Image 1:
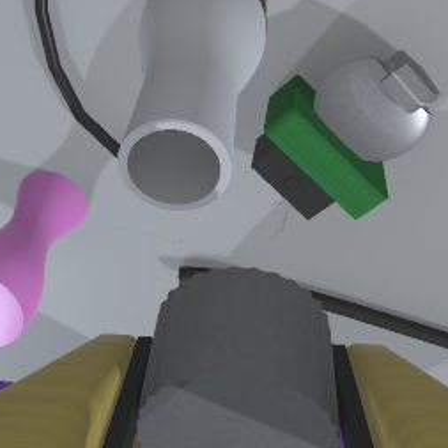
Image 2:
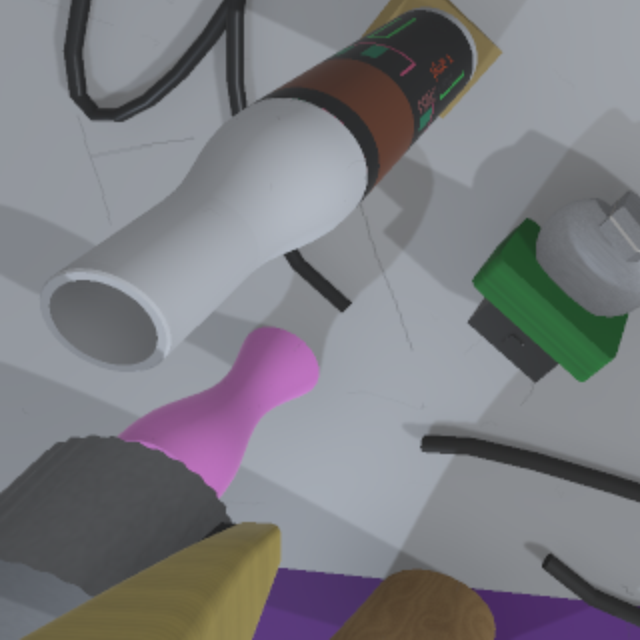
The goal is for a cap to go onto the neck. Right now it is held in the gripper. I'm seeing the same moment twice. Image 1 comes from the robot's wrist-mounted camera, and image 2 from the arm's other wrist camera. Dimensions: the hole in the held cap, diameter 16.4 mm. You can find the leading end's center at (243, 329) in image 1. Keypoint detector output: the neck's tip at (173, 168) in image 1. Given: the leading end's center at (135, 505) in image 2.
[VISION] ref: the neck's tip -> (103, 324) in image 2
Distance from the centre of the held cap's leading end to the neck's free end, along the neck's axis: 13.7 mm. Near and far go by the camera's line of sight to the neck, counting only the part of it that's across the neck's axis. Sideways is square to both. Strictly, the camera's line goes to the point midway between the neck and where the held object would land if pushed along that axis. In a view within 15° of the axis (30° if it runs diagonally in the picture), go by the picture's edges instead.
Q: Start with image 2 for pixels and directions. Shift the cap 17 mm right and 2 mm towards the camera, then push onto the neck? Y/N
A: No. That move goes the wrong way. Move the cap 17 mm left and 2 mm towards the camera. Then push it straight on.

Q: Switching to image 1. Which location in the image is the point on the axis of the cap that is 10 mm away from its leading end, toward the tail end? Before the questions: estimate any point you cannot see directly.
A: (238, 411)

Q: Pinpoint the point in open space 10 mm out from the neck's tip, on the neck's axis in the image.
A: (162, 221)

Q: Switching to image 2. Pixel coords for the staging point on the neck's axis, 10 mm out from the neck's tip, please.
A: (30, 384)

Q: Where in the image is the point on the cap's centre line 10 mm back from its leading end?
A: (57, 598)

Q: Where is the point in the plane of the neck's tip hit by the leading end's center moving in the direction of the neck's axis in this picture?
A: (214, 410)

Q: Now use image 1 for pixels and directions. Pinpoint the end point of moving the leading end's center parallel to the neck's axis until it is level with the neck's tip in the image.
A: (246, 244)
